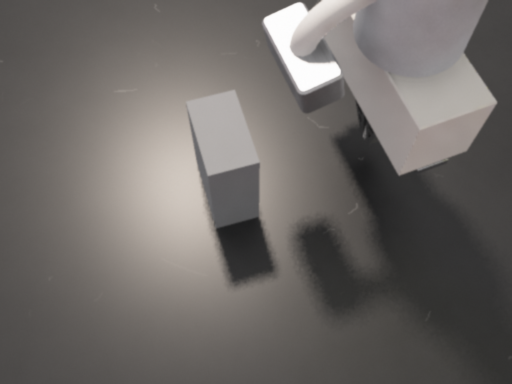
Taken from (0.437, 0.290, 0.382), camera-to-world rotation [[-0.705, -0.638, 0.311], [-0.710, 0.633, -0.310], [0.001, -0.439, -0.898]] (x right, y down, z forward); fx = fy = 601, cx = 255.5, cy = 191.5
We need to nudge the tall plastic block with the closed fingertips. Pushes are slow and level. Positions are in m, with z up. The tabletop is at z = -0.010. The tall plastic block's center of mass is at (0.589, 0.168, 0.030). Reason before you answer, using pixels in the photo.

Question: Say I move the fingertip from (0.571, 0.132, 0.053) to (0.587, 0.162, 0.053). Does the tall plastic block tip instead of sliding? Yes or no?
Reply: Center of mass: (224, 162)
Path: (283, 129) to (231, 142)
The push is 0.063 m up, and the edge of the base is 0.016 m past the center of mass.
Tipping takes table friction over about 0.3, and most tables have more.
Answer: Yes
